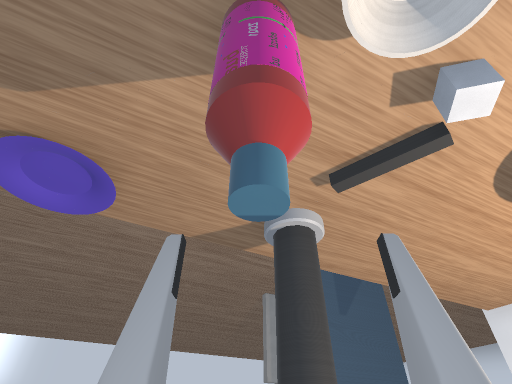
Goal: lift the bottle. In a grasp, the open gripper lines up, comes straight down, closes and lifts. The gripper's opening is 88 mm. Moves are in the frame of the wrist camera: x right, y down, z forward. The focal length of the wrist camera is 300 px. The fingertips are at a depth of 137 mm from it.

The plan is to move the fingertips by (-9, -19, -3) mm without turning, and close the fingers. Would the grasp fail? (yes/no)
no

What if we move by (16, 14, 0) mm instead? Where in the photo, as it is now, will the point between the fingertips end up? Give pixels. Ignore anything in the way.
(317, 267)

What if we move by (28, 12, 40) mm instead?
(323, 247)
